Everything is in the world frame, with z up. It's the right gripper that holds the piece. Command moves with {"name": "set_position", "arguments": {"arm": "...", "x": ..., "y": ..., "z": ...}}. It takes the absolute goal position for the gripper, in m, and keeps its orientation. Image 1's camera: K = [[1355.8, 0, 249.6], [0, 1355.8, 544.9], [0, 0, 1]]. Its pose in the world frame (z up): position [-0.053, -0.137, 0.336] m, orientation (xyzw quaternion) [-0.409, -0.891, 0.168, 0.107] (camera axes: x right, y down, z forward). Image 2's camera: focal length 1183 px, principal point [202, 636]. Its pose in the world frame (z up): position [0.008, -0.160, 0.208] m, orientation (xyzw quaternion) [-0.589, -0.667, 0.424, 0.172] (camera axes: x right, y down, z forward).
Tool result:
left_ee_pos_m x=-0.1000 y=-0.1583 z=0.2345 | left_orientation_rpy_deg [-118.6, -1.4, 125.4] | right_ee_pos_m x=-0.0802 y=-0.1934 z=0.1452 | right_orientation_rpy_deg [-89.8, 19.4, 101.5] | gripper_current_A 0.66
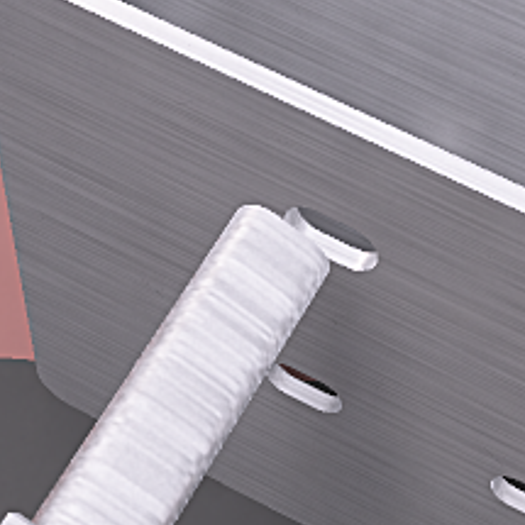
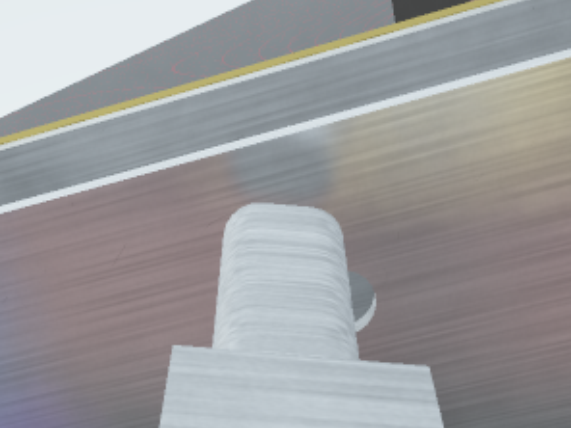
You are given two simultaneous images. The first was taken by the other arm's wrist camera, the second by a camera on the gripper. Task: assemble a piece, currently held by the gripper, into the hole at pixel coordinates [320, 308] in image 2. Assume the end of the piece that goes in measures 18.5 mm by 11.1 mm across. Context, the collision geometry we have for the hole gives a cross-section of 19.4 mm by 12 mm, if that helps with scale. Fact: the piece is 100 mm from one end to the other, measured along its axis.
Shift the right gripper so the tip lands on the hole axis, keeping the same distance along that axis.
{"name": "set_position", "arguments": {"arm": "right", "x": -0.0806, "y": -0.1913, "z": 0.1255}}

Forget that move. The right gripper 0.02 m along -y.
{"name": "set_position", "arguments": {"arm": "right", "x": -0.0802, "y": -0.2134, "z": 0.1452}}
